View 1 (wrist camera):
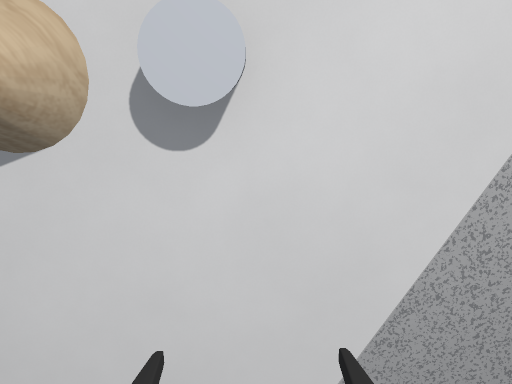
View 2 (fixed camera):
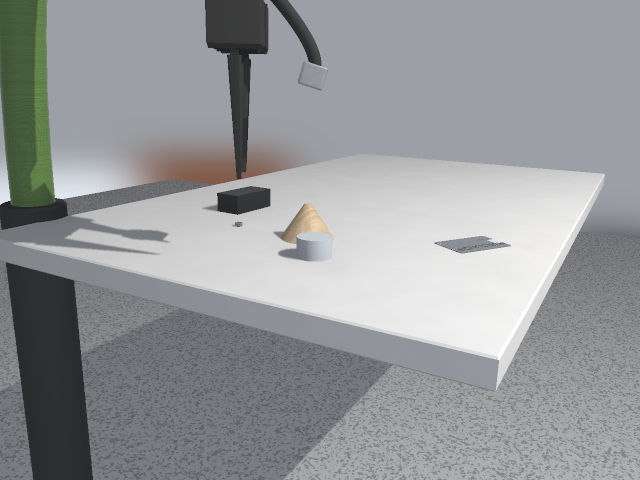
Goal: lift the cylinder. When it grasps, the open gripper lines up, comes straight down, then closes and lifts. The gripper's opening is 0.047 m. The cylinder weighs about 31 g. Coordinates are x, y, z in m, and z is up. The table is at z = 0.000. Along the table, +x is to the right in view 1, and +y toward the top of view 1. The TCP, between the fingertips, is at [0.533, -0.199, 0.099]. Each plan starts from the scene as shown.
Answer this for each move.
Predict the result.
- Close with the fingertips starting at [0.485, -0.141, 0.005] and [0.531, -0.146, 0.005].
The fingers miss it, and close on air.
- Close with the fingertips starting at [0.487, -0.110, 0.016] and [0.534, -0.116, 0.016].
It's held firmly, and lifts cleanly.
